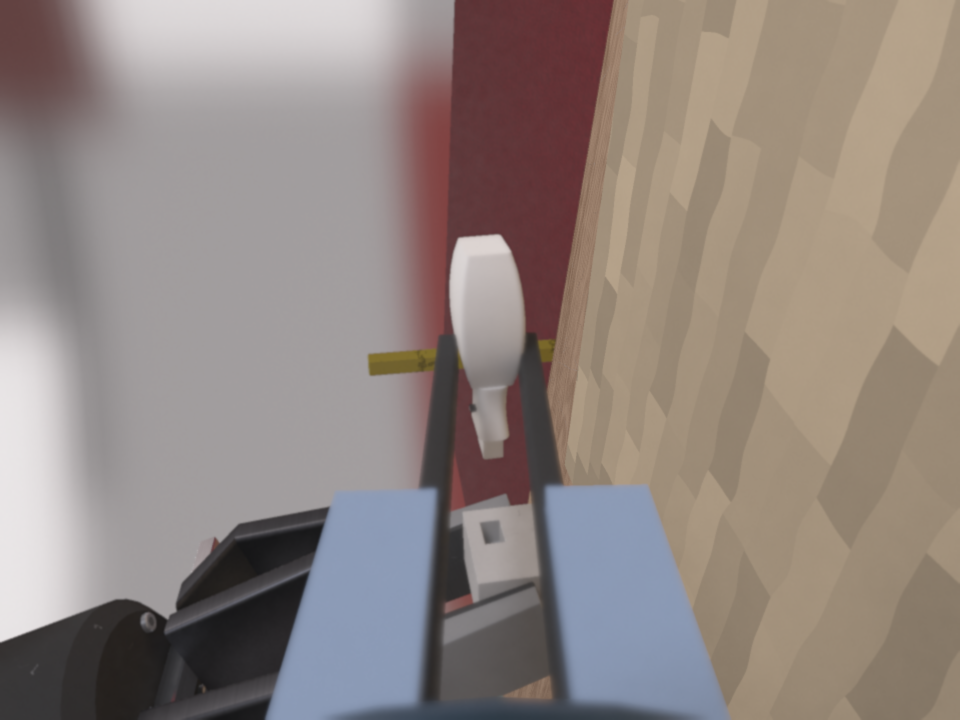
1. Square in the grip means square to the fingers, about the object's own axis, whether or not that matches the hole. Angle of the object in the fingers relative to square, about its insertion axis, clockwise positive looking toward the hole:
-8.9°
